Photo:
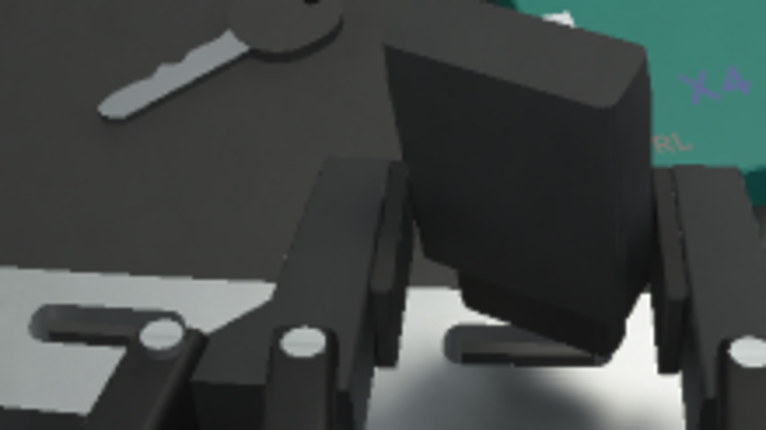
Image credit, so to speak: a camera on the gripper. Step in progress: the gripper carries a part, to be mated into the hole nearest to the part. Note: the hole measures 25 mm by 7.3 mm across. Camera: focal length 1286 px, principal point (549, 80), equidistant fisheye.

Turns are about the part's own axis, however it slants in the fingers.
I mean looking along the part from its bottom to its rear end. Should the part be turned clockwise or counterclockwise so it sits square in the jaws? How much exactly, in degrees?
Clockwise, 26 deg

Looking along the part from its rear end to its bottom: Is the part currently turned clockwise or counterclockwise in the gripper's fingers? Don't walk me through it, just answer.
Clockwise

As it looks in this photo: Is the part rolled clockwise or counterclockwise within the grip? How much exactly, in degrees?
Clockwise, 26 deg

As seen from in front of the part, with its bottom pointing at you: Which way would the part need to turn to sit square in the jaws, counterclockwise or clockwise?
Clockwise
